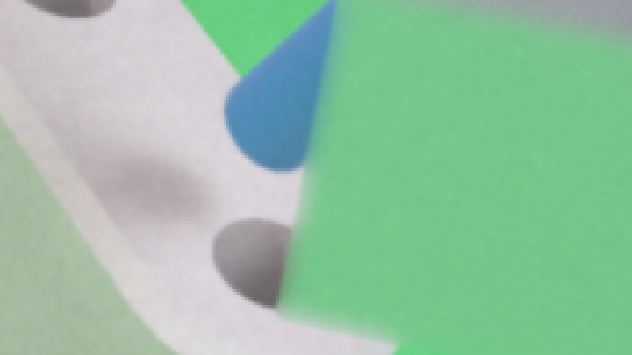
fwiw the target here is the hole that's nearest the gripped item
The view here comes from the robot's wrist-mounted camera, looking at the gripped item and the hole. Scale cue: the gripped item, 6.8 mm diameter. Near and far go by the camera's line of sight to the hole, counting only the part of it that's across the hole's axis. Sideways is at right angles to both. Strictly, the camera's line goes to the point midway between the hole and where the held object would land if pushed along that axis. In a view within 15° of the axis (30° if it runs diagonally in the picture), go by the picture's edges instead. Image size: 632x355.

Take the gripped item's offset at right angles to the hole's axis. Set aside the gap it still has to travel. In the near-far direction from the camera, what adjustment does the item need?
Move it nearer the camera.

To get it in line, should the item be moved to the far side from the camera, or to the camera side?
To the camera side, 2 mm.

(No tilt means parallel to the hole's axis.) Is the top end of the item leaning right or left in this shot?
Right.

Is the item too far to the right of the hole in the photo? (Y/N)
N

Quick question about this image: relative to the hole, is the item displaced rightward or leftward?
It's displaced leftward.

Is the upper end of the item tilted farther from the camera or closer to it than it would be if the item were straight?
closer

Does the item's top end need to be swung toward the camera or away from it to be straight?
The top end needs to be swung away from the camera.
